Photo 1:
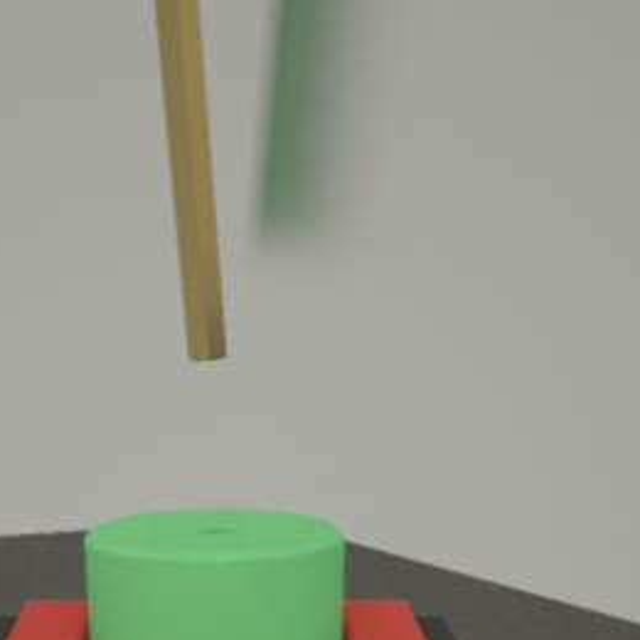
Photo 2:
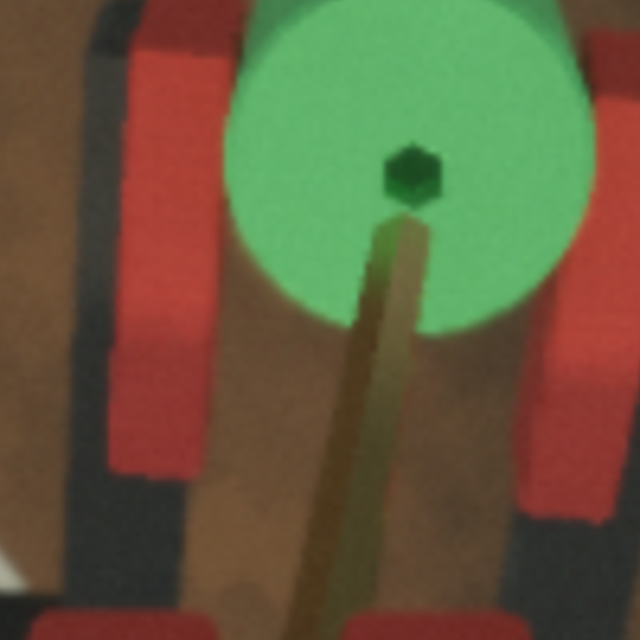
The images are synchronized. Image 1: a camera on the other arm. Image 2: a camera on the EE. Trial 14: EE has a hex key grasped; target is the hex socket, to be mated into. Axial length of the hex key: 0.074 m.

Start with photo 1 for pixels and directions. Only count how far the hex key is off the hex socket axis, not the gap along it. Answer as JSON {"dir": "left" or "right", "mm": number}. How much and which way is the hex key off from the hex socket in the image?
{"dir": "left", "mm": 1.0}
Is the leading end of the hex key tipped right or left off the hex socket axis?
right
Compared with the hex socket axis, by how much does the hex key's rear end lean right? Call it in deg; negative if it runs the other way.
-4
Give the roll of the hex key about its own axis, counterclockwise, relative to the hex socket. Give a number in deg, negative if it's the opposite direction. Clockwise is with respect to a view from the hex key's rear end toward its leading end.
0
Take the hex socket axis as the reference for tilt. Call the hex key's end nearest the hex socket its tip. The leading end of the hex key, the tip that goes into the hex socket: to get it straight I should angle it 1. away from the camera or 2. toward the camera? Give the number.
2
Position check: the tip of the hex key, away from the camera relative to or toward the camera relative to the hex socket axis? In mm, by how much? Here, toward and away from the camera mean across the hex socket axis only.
away, 0.4 mm
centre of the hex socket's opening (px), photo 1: [219, 529]
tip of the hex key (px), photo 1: [207, 359]
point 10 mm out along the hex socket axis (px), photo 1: [218, 433]
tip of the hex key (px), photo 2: [403, 239]
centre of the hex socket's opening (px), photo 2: [414, 176]
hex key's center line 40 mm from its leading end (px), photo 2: [342, 553]
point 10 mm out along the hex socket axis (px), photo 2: [416, 215]
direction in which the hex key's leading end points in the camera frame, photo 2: [0.14, -0.54, 0.83]
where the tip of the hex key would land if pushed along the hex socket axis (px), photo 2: [401, 169]
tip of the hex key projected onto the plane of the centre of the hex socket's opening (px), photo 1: [210, 528]
